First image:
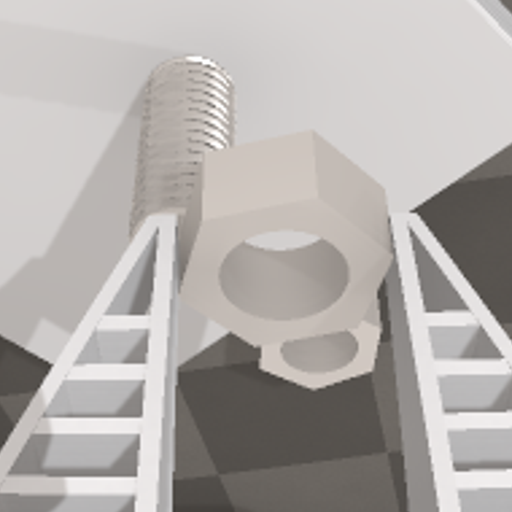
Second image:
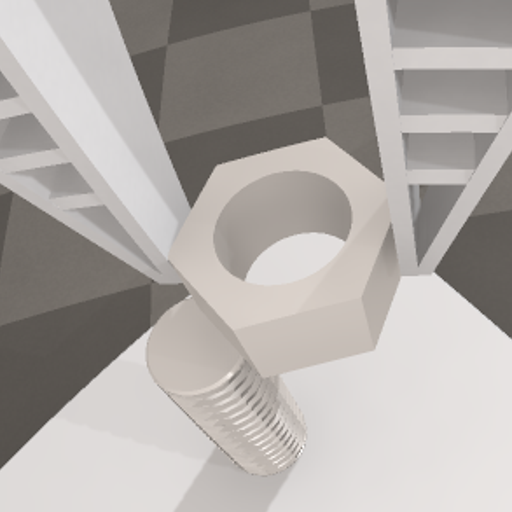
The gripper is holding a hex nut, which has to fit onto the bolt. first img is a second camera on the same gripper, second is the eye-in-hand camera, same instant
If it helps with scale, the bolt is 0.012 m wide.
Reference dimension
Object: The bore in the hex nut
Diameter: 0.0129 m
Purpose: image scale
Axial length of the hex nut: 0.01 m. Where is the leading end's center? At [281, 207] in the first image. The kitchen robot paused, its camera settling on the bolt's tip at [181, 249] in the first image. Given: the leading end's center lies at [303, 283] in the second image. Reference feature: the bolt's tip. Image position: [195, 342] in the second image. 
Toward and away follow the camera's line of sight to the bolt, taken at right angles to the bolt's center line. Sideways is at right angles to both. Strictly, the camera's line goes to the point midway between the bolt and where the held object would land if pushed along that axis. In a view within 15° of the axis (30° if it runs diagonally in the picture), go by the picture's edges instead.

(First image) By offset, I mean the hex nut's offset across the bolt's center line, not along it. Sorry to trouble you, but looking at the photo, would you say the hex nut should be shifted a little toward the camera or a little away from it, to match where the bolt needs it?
away
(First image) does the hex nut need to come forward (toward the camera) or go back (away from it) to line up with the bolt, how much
back, 6.6 mm
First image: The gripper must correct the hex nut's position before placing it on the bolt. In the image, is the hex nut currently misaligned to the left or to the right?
To the right
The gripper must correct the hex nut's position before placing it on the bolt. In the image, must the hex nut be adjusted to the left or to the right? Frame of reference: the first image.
To the left
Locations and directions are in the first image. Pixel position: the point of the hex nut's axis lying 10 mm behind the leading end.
[284, 276]
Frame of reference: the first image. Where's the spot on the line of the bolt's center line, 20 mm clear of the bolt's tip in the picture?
[174, 395]
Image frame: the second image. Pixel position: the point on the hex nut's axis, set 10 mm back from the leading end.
[281, 225]
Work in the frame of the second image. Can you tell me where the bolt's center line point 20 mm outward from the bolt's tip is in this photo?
[113, 227]
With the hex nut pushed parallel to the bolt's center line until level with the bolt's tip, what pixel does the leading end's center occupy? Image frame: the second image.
[303, 284]
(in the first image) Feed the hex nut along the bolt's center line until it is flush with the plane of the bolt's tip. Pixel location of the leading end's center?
[281, 206]
